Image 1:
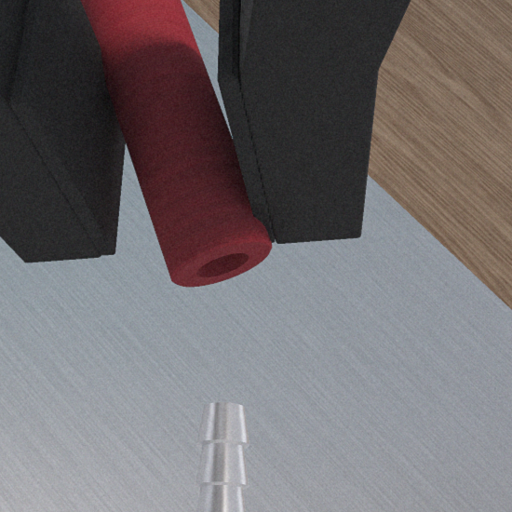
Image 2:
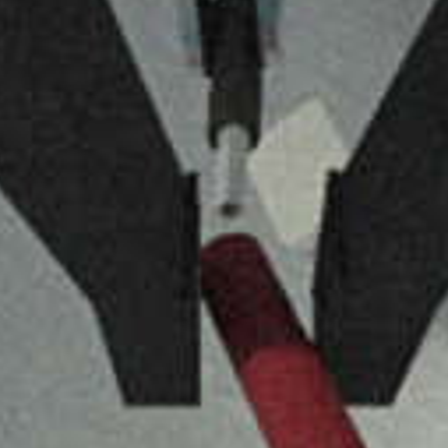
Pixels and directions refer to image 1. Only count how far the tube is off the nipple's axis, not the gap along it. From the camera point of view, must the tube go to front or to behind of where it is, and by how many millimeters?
To behind, 3.4 mm

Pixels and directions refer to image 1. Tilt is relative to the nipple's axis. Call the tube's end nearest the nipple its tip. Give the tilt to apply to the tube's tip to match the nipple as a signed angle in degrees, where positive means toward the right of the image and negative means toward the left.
-20°

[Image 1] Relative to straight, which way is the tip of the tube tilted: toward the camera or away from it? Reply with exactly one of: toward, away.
away
